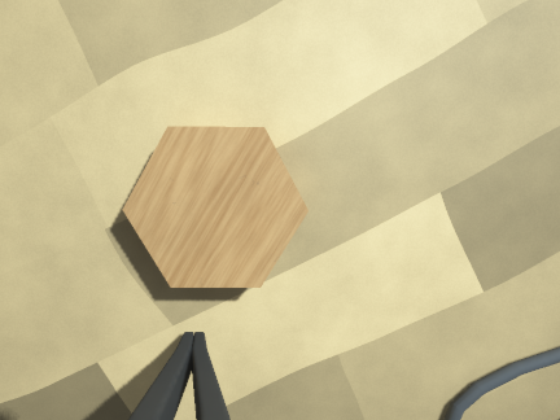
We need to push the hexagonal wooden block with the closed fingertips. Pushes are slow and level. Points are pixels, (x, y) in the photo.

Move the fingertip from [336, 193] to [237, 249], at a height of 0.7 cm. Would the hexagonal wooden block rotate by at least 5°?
Yes
